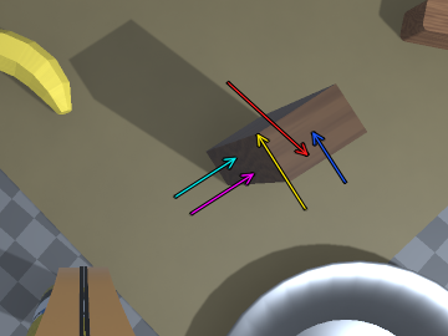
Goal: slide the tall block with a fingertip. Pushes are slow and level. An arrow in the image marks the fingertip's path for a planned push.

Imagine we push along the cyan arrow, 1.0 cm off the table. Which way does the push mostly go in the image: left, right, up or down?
right

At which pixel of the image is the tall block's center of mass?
[272, 143]

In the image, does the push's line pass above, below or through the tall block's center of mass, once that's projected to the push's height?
Through it

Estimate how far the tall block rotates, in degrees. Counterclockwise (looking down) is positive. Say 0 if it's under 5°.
0
